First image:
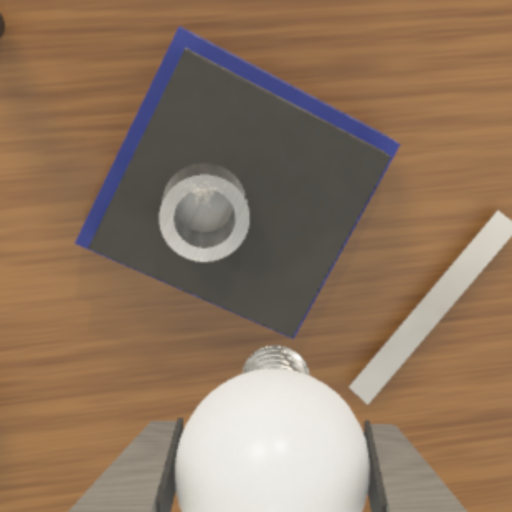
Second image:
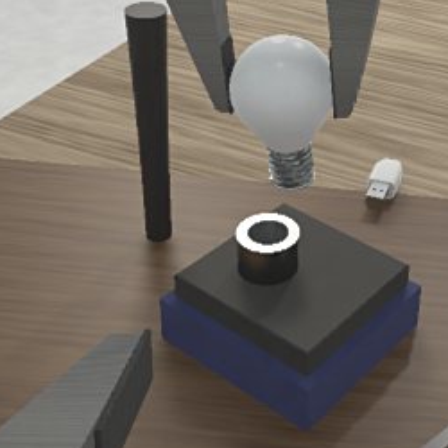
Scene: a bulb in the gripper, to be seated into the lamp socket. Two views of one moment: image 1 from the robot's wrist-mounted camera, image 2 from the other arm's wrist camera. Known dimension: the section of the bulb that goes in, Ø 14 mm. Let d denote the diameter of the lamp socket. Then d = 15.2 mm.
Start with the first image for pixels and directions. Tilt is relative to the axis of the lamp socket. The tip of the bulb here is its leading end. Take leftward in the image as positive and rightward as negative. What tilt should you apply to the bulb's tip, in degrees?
6°

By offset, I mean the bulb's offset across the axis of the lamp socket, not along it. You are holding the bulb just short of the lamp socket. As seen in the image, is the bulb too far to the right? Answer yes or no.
Yes

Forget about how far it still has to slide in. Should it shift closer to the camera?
Yes

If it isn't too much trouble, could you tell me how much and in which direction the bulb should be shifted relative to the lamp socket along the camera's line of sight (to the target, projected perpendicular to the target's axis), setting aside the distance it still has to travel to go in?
24.0 mm toward the camera
